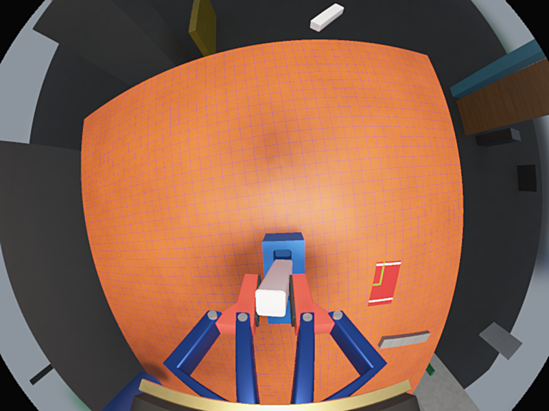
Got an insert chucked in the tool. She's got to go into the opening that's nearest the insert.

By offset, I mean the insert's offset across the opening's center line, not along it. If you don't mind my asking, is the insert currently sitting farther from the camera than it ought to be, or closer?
farther
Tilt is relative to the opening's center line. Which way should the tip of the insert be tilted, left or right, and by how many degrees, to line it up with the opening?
Left, 5 degrees
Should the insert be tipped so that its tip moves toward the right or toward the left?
Its tip should move toward the left.
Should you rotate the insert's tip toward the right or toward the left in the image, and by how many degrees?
Toward the left, 5°
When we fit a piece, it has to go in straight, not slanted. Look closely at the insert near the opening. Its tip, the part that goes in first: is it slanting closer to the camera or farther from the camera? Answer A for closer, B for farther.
B
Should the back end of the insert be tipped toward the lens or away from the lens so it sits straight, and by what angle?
Away from the lens, 7°
